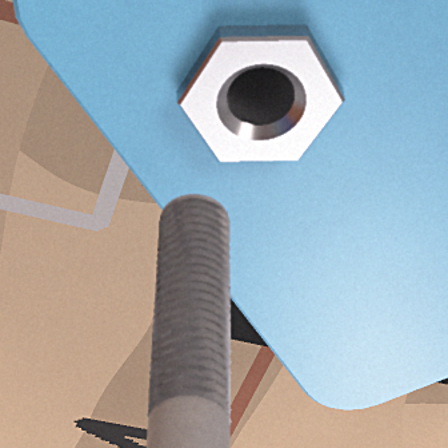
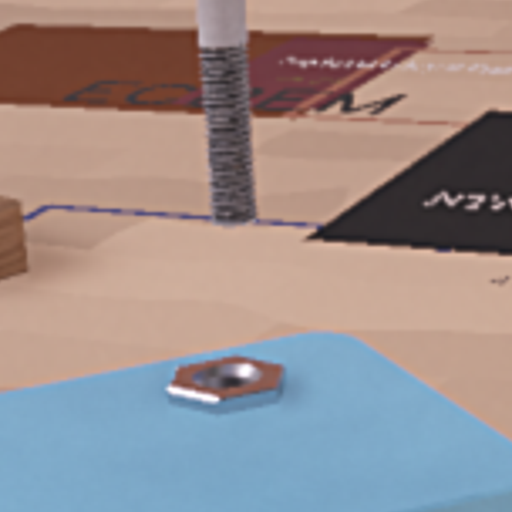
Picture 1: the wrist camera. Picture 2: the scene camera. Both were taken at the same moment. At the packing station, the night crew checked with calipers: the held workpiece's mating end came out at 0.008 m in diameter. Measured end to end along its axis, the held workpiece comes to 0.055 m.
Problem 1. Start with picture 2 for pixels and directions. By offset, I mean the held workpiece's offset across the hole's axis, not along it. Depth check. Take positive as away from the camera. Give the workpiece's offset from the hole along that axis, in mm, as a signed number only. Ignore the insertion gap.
+8.7

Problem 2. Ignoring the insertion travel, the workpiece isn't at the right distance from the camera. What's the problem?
It's too far from the camera.

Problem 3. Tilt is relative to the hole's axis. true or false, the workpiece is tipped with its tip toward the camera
true

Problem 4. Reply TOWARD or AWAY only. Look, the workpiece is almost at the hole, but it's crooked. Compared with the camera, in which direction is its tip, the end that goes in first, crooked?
TOWARD

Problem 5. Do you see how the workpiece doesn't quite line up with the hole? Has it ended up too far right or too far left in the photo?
It's ended up too far right.

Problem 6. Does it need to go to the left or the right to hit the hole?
left
